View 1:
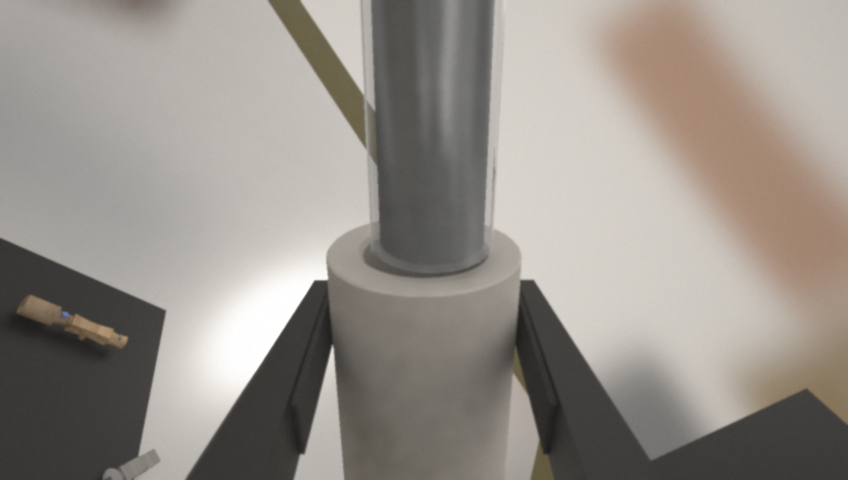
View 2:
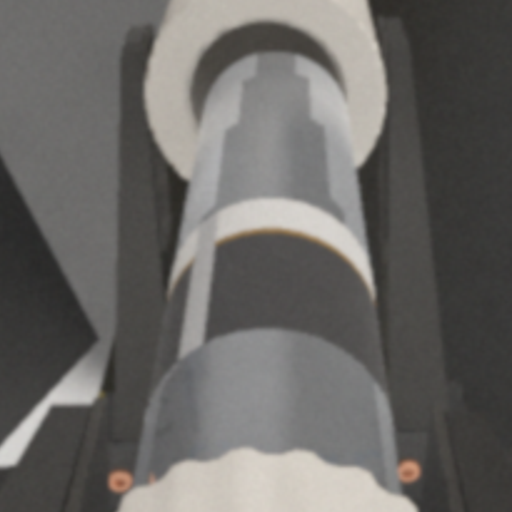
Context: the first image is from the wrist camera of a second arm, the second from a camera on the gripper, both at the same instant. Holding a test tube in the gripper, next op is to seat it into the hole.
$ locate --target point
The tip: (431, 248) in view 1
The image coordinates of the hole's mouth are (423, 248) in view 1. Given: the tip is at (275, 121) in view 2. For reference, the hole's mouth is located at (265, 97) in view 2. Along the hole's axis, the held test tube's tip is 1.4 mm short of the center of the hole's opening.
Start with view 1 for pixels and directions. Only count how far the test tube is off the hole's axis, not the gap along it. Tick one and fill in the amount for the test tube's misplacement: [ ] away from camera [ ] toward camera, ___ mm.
Toward camera, 4 mm
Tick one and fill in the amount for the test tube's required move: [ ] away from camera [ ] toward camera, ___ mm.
Away from camera, 4 mm
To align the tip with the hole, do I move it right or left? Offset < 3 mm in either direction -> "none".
none
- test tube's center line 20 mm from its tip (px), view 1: (432, 147)
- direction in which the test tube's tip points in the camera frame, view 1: [0.00, 0.92, 0.38]
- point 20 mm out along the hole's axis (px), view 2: (263, 136)
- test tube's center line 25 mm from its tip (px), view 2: (274, 173)
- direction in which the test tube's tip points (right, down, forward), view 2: [-0.02, -0.45, 0.89]
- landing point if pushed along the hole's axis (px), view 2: (275, 118)
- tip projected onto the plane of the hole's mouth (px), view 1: (431, 255)
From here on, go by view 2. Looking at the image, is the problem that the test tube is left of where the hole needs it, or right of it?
It's right of it.
